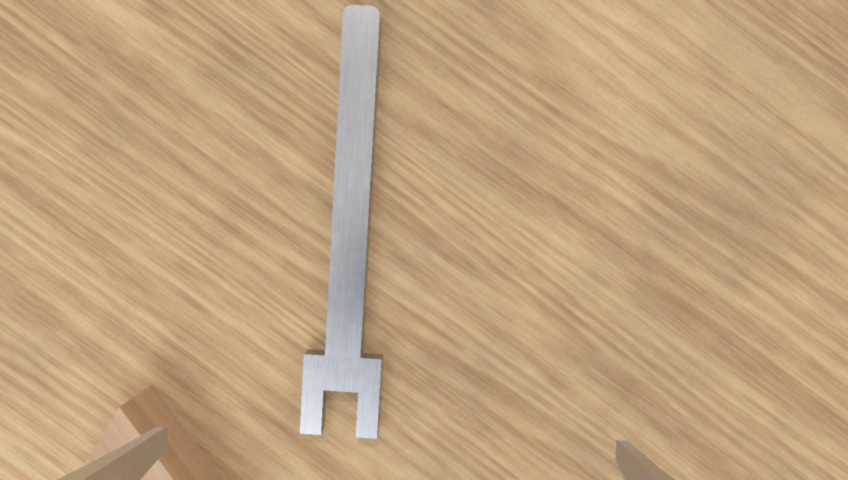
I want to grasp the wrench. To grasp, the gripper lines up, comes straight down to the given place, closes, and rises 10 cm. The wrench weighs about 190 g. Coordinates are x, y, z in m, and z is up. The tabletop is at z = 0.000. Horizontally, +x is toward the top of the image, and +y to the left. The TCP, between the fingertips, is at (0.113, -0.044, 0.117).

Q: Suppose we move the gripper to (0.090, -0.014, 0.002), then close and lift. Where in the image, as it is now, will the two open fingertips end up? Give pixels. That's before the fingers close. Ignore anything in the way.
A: (211, 387) and (466, 394)

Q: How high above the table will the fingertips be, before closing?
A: 0.002 m

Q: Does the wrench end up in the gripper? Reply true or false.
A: true

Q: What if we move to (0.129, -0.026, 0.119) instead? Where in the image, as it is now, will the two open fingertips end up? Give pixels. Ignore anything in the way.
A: (84, 373) and (542, 385)
